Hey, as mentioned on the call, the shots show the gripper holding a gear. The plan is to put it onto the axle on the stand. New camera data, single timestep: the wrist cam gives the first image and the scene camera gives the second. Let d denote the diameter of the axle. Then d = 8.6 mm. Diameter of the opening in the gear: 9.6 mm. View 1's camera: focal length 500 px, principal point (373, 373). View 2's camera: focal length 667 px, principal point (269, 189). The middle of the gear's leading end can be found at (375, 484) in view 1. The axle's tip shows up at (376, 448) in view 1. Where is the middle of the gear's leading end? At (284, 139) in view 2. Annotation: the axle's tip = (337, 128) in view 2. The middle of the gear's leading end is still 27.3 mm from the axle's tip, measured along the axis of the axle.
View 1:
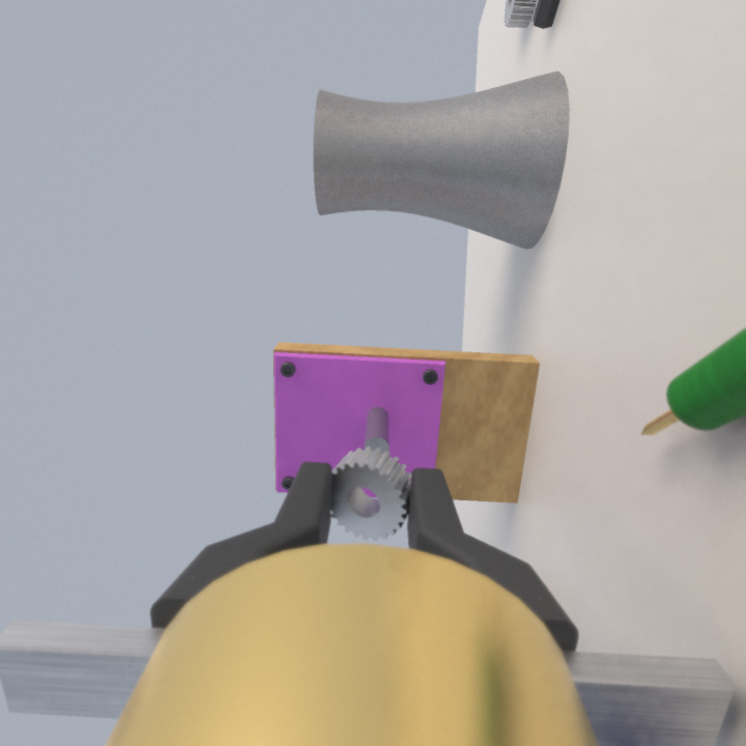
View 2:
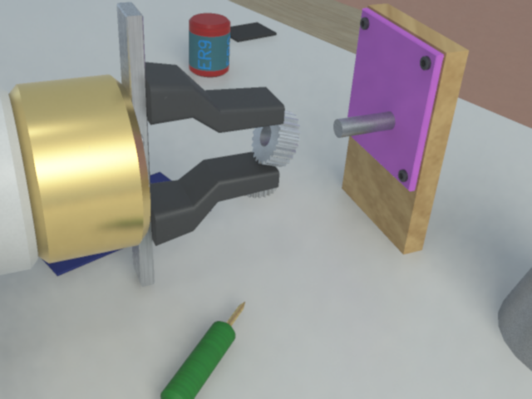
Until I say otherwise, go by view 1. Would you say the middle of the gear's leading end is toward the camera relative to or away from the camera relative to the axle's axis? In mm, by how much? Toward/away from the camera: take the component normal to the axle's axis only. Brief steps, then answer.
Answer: View 1: leading end at (375, 484), axle at (376, 448)
View 2: leading end at (284, 139), axle at (337, 128)
Let g be the gap along the axis, d the offset away from view 1's camera, and s the offset to the right in view 1
s ≈ 0.0 mm
In view 1 it looks 10.5 mm out along the axis: 0.45 g + 0.89 d = 10.5
In view 2 it looks 23.3 mm out along the axis: 0.88 g + 0.41 d + 0.23 s = 23.3
Solving: g = 27.4 mm, d = -2.1 mm
=> toward, 2.1 mm
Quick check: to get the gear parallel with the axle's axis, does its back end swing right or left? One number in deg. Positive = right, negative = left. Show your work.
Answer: Leading end at (375, 484)
10 mm back along its center line: (363, 503)
If it were straight, that would be at (374, 504)
The difference has a component of 11.5 px left
At about 3.64 px/mm, that's 11.5 / 3.64 = 3.2 mm
Its back end leans asin(3.2 / 10) = 19° that way, so its leading end points right
=> 19
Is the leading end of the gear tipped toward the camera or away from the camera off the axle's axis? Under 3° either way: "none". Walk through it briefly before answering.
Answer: Leading end at (375, 484)
10 mm back along its center line: (363, 503)
If it were straight, that would be at (374, 504)
The difference has a component of 0.8 px away from the camera
At about 3.15 px/mm, that's 0.8 / 3.15 = 0.3 mm
Its back end leans asin(0.3 / 10) = 2° that way, so its leading end points toward the camera
=> none
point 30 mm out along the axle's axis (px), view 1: (374, 496)
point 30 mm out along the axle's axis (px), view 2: (277, 137)
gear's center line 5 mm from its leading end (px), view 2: (274, 137)
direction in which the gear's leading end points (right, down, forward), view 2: [0.86, 0.12, 0.49]
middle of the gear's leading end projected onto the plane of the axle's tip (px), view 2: (340, 130)
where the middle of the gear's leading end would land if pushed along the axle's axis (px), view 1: (376, 443)
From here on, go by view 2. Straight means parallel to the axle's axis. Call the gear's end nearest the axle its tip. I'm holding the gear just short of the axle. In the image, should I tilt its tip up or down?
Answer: Up
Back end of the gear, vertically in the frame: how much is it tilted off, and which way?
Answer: 17°, up
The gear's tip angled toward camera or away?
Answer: away
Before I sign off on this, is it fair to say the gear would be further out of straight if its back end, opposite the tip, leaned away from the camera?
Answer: No
